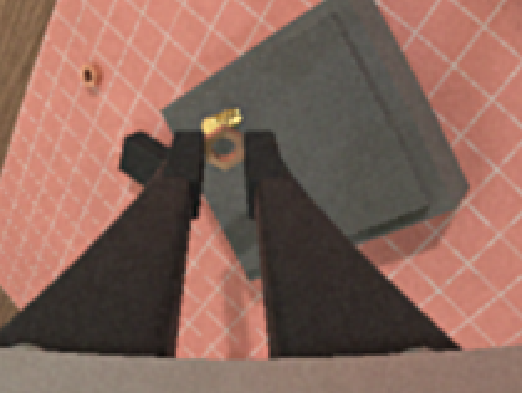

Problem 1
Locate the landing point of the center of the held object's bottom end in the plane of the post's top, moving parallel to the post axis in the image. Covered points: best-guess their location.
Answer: (262, 126)
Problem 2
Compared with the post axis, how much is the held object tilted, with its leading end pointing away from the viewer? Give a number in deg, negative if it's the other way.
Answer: 32
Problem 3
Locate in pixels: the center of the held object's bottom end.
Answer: (224, 144)
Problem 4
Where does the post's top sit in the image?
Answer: (209, 127)
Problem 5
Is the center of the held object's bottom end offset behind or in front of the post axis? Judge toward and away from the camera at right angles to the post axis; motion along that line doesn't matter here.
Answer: in front
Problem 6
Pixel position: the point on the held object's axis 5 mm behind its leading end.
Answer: (224, 149)
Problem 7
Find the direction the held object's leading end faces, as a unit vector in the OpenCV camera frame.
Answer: [0.02, -0.31, 0.95]
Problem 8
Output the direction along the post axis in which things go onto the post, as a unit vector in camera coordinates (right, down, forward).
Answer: [0.59, -0.29, 0.76]
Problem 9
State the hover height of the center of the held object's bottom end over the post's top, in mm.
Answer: 19
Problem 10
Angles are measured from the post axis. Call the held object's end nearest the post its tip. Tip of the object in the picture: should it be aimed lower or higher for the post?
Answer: lower
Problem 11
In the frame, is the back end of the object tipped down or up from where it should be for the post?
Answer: down
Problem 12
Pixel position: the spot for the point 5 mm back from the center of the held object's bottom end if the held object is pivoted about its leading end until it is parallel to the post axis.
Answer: (213, 149)
